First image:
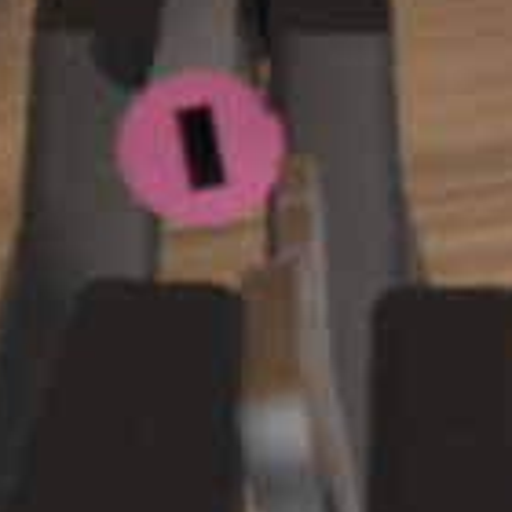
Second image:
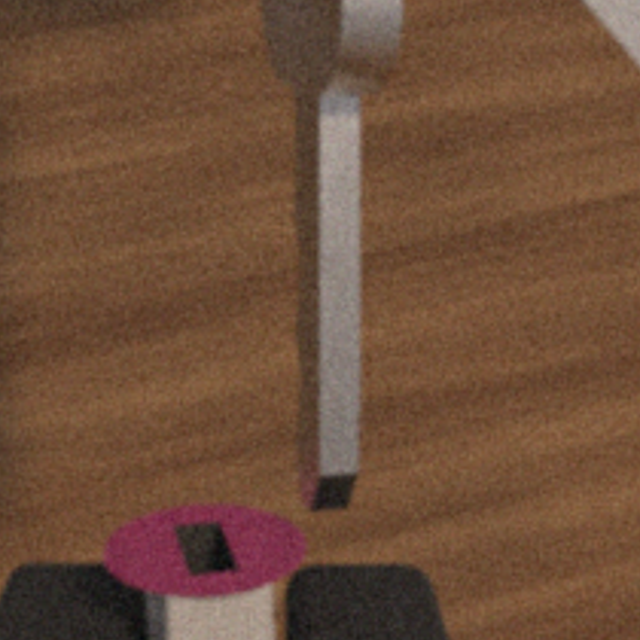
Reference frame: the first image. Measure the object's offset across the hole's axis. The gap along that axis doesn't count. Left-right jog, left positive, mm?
7 mm

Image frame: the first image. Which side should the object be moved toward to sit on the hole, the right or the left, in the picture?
left

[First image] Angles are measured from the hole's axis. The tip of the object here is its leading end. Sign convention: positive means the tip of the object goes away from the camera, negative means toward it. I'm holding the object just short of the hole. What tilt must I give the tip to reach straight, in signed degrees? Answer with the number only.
-2
